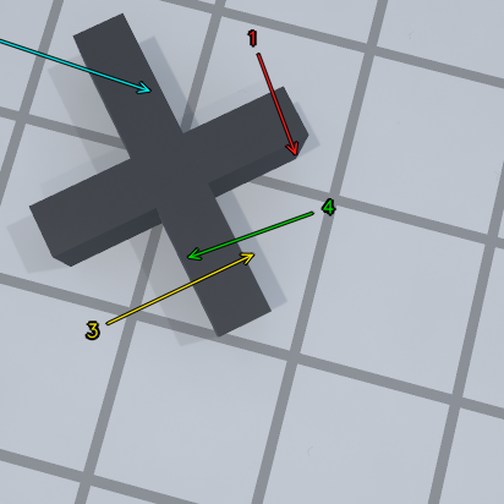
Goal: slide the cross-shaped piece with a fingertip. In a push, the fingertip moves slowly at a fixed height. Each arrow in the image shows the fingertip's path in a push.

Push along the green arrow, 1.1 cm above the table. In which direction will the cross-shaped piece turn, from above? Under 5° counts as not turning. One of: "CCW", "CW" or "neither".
CW

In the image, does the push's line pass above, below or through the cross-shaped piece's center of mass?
Below it

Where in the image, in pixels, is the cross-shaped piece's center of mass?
[171, 180]

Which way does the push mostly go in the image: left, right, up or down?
left

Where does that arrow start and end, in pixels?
From [312, 213] to [189, 257]
